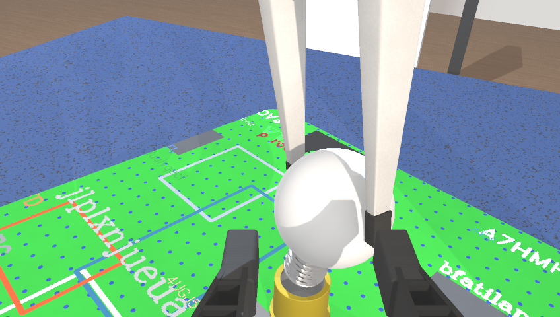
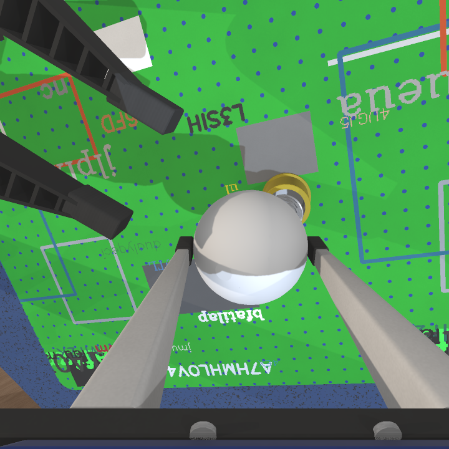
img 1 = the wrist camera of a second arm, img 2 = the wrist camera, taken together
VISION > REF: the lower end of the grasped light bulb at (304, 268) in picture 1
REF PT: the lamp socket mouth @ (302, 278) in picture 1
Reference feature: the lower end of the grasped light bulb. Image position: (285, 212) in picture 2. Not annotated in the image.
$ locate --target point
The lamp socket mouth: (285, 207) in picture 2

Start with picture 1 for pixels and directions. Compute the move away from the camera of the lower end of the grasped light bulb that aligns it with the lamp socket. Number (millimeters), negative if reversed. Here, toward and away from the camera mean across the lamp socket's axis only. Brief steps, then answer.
Picture 1: leading end at (304, 268), lamp socket at (302, 278)
Picture 2: leading end at (285, 212), lamp socket at (285, 207)
Let g be the gap along the axis, d the offset away from picture 1's camera, and s the offset to the right in picture 1
s ≈ 0.2 mm
In picture 1 it looks 6.0 mm out along the axis: 0.68 g + 0.73 d = 6.0
In picture 2 it looks 0.0 mm across the axis (right is positive): 0.79 d - 0.62 s = 0.0
Solving: g = 8.7 mm, d = 0.2 mm
Answer: -0.2

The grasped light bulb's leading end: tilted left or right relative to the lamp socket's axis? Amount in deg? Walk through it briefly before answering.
Leading end at (304, 268)
50 mm back along its center line: (327, 219)
If it were straight, that would be at (310, 200)
The difference has a component of 18.6 px right
At about 1.93 px/mm, that's 18.6 / 1.93 = 9.6 mm
Its tail end leans asin(9.6 / 50) = 11° that way, so its leading end points left
Answer: left, 11°

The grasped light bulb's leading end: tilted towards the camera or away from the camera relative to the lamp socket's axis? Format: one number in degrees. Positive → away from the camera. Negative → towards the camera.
13
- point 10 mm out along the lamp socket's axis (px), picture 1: (303, 266)
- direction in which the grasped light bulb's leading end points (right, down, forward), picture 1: [-0.21, 0.67, 0.71]
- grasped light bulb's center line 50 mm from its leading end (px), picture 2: (257, 239)
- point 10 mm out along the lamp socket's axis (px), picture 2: (285, 212)
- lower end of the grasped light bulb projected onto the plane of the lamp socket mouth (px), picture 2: (285, 208)
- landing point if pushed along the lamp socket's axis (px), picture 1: (303, 278)
